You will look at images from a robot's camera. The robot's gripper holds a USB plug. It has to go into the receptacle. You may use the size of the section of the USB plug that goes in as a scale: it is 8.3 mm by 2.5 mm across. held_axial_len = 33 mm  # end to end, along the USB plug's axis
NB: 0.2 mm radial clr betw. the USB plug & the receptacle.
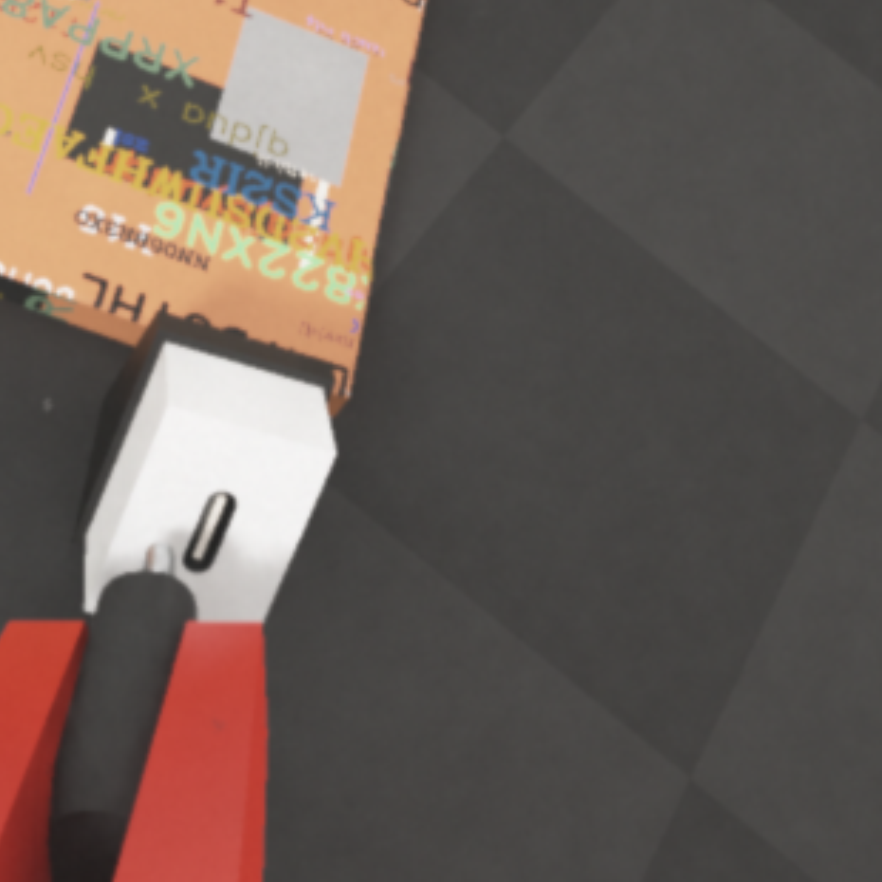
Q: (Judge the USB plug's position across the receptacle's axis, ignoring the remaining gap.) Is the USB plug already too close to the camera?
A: No
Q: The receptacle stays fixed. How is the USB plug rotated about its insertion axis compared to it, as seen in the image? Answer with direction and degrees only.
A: counterclockwise 23 degrees
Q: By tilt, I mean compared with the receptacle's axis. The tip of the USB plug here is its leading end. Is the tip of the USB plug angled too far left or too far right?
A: Too far right
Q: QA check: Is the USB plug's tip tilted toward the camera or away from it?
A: The tip is tilted 4° toward the camera.
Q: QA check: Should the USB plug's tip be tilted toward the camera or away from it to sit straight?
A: The tip should be tilted 4° away from the camera.
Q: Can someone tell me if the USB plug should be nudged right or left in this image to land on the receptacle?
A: It should be nudged right.
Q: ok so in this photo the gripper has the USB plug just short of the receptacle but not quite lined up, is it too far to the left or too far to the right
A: too far to the left
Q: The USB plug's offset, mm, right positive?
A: -4 mm
